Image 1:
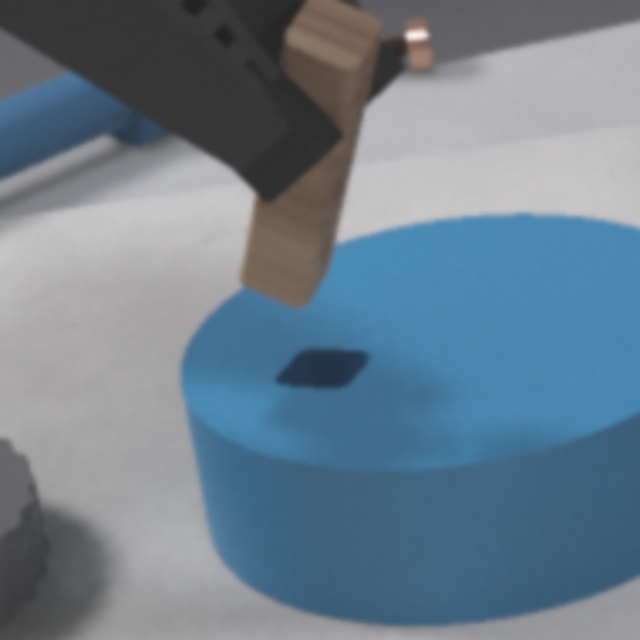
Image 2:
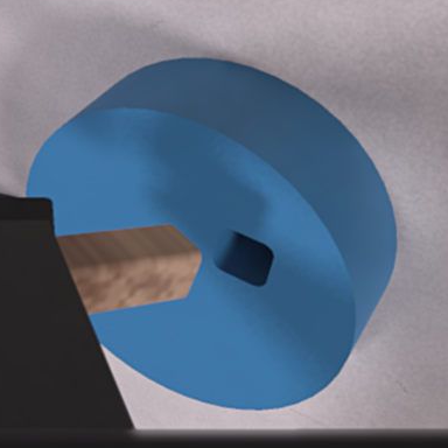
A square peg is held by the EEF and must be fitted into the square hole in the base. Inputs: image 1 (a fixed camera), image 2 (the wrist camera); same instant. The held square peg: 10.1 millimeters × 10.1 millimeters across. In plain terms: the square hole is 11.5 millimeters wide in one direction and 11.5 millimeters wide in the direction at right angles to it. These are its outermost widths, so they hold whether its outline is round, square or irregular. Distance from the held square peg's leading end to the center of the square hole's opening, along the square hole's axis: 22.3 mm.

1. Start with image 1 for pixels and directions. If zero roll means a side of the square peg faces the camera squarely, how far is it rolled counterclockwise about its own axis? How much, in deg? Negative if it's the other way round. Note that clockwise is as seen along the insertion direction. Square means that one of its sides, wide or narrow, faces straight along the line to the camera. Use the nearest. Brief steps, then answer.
Across its tip, its midline runs from (250, 258) to (318, 288)
Square to the camera, that would run from (247, 265) to (321, 280)
So it's rolled about 15° clockwise
=> -15
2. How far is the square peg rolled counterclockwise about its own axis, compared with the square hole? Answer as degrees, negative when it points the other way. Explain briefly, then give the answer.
Across its tip, its midline runs from (250, 258) to (318, 288)
Matched to the square hole, that would run from (250, 258) to (318, 288)
So it's rolled about 0°
=> 0
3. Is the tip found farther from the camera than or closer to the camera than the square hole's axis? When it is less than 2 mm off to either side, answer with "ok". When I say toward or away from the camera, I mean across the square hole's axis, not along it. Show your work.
Image 1: tip at (284, 273), square hole at (323, 368)
Image 2: tip at (176, 260), square hole at (242, 257)
Let g be the gap along the axis, d the offset away from image 1's camera, and s the offset to the right in image 1
s ≈ -3.0 mm
In image 1 it looks 13.4 mm out along the axis: 0.89 g + 0.45 d = 13.4
In image 2 it looks -8.2 mm across the axis (right is positive): 0.7 d - 0.71 s = -8.2
Solving: g = 22.5 mm, d = -14.8 mm
=> Closer
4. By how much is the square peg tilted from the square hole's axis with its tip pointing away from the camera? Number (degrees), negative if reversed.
+28
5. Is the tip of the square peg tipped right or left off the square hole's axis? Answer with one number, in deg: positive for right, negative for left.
-14
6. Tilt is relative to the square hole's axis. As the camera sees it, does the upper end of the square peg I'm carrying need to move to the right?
No
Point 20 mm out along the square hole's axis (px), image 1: (301, 240)
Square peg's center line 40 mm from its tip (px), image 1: (326, 73)
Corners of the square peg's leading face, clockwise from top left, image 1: (265, 232), (334, 262), (303, 313), (234, 283)
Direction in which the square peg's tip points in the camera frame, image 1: [-0.23, 0.60, 0.76]
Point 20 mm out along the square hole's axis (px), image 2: (194, 319)
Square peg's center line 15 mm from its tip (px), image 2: (105, 270)
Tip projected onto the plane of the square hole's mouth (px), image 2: (234, 193)
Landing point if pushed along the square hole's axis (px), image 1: (310, 419)
